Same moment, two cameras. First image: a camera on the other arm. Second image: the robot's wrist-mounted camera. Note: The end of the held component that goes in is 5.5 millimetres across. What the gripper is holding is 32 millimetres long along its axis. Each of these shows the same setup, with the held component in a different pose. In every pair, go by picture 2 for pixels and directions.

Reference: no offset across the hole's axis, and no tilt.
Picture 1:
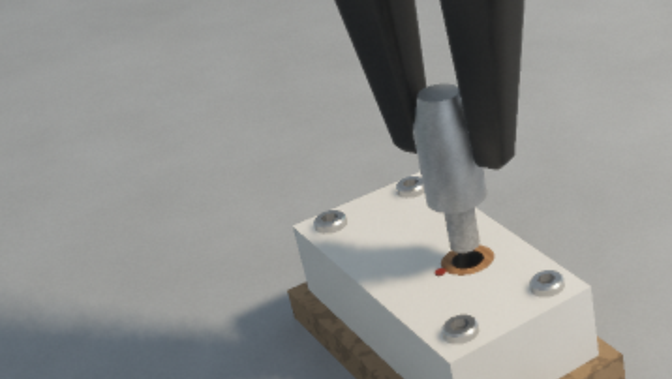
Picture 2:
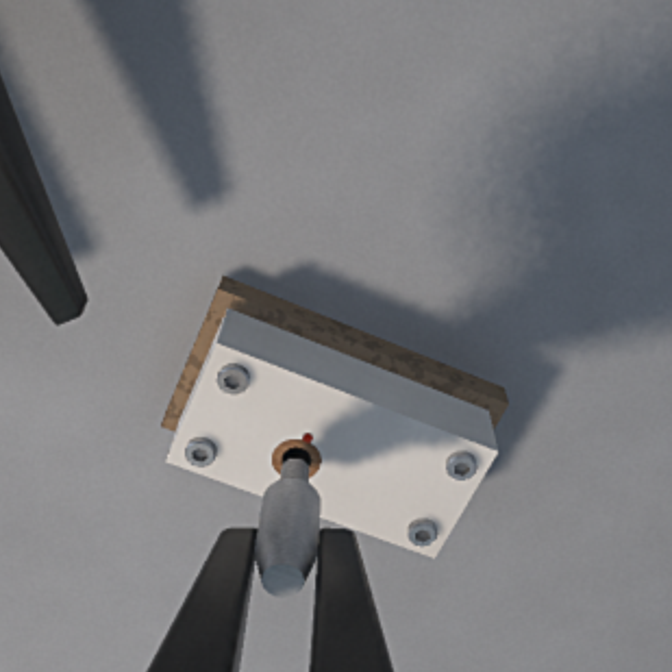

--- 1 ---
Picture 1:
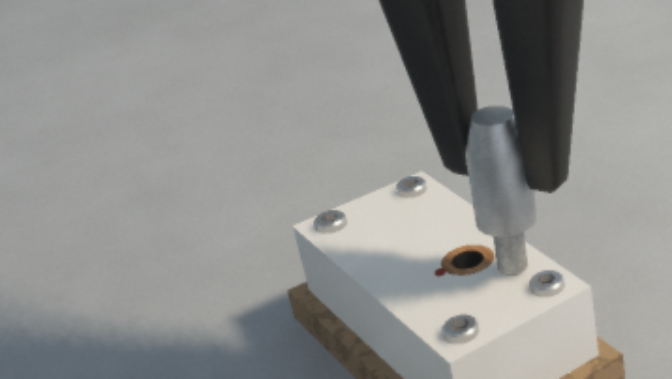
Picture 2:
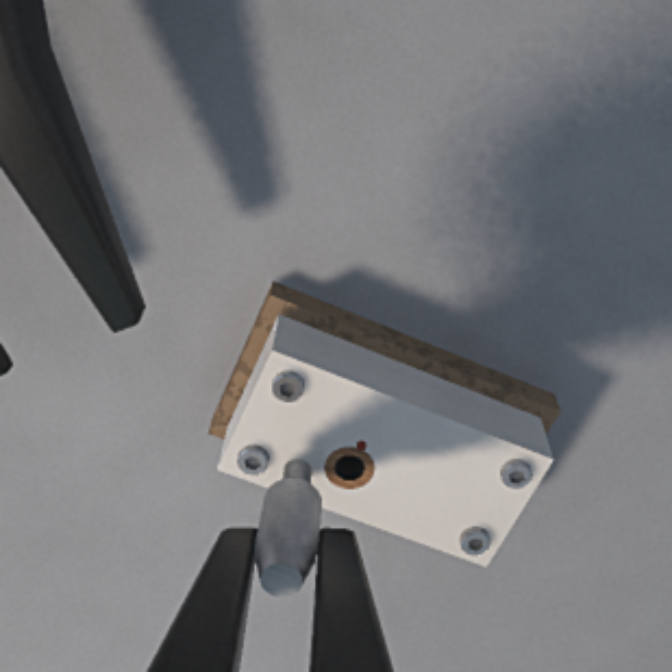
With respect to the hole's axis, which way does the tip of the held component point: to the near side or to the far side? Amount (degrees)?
0 degrees
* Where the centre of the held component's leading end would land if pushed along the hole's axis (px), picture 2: (298, 467)
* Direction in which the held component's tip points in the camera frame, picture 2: [0.02, -0.40, 0.91]
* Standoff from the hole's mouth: 0.02 cm

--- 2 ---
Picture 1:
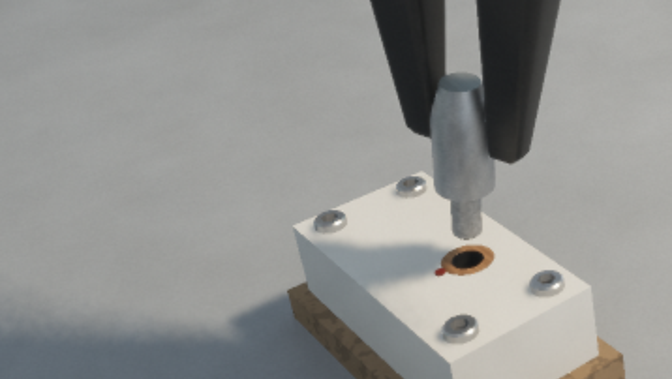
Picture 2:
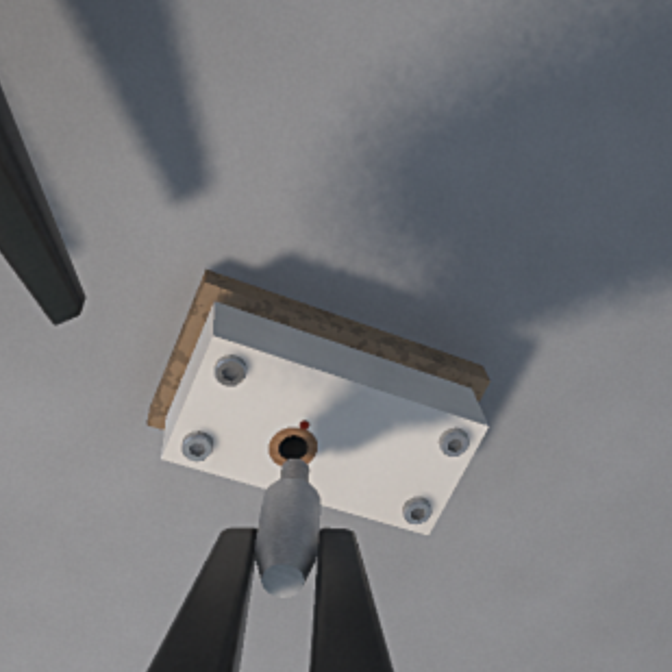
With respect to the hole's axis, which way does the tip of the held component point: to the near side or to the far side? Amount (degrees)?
0 degrees
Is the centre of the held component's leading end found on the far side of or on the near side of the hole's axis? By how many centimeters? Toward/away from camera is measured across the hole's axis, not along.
Far side, 0.14 cm
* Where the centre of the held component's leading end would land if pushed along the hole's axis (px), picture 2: (294, 453)
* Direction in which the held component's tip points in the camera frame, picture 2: [-0.01, -0.41, 0.91]
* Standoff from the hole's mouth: 0.49 cm

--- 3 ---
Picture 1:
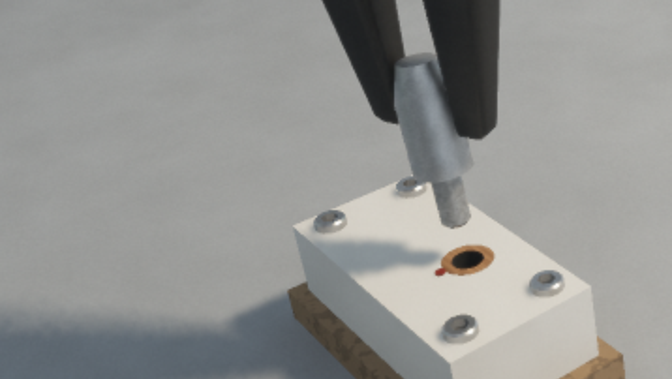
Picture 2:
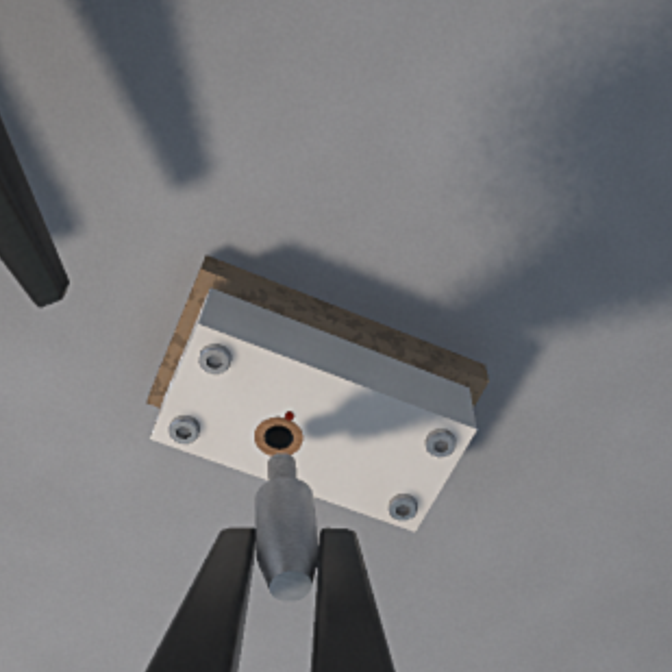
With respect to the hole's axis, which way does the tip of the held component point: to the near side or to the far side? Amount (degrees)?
Near side, 2 degrees
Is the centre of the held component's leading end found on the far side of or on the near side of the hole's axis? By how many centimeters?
Far side, 0.01 cm
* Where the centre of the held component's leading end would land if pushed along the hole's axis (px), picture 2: (284, 438)
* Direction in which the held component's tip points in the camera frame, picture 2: [-0.13, -0.49, 0.86]
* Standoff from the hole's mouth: 0.77 cm

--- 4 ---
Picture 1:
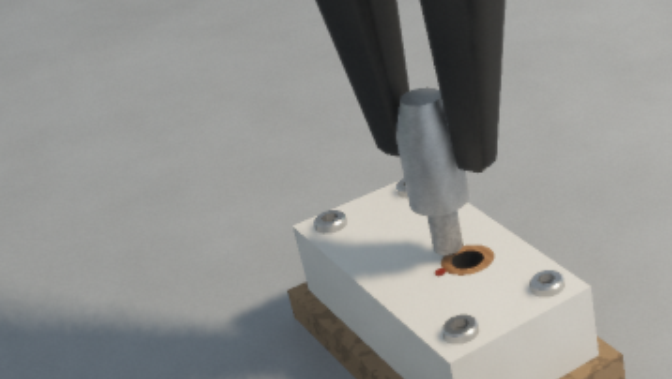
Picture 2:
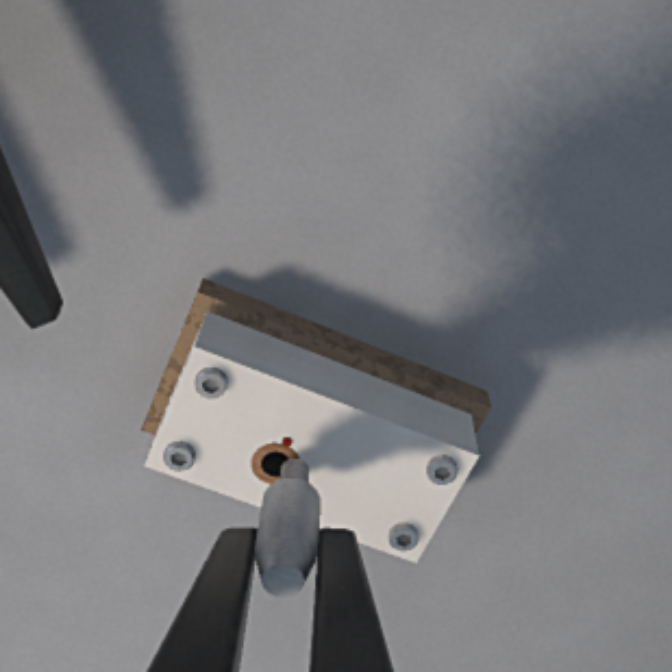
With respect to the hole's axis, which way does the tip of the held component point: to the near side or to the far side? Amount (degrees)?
0 degrees
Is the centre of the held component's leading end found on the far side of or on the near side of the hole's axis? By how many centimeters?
Near side, 0.06 cm
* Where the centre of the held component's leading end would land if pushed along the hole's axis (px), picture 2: (296, 464)
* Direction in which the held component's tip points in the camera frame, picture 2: [-0.01, -0.41, 0.91]
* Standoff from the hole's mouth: 0.13 cm
